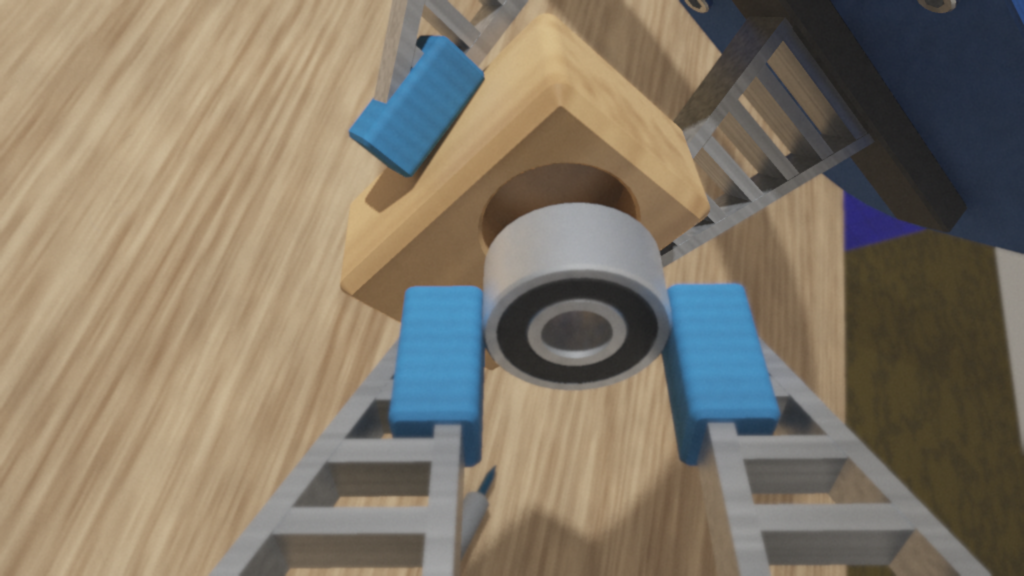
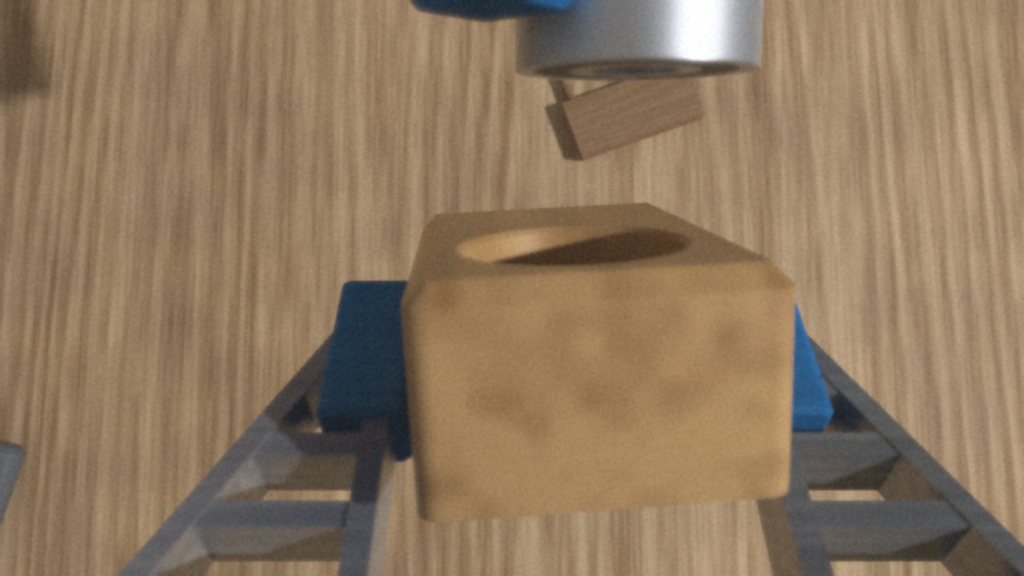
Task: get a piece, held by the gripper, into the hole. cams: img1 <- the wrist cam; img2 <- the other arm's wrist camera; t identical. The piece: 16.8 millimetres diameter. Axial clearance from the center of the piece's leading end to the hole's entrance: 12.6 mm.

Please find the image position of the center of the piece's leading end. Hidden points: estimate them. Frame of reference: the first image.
(572, 271)
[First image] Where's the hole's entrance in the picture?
(559, 228)
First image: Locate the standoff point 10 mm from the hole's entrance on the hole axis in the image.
(569, 292)
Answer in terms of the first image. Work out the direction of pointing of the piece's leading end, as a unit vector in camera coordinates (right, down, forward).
[0.00, -0.71, 0.70]
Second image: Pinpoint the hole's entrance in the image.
(573, 243)
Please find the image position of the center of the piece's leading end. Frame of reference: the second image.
(634, 70)
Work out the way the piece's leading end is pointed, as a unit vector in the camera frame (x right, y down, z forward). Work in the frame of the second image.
[0.00, 0.98, 0.17]
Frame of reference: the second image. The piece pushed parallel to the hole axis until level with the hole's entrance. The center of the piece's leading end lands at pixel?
(636, 248)
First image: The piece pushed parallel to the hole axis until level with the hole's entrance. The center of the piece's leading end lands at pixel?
(558, 188)
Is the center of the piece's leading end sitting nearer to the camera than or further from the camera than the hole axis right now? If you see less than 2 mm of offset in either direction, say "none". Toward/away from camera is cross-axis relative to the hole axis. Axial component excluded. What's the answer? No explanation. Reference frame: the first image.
nearer
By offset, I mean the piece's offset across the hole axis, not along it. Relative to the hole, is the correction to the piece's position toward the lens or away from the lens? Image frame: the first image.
Away from the lens
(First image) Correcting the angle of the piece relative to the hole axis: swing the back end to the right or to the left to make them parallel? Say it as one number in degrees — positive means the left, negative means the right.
-3
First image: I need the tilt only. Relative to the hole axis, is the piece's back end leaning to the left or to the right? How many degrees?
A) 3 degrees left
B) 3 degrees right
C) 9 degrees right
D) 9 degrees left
A
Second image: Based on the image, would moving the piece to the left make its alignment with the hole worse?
No
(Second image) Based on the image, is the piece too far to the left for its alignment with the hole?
No
